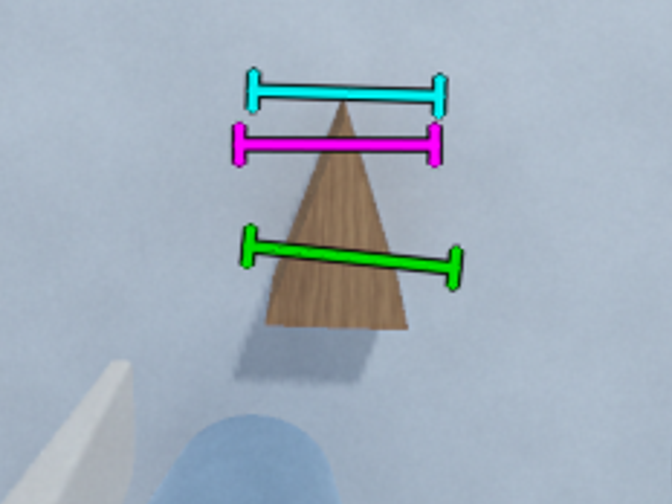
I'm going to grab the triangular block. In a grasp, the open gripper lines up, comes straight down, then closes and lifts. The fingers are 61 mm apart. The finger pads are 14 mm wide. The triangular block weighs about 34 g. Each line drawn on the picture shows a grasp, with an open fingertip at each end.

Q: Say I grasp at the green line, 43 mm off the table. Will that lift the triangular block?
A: No.
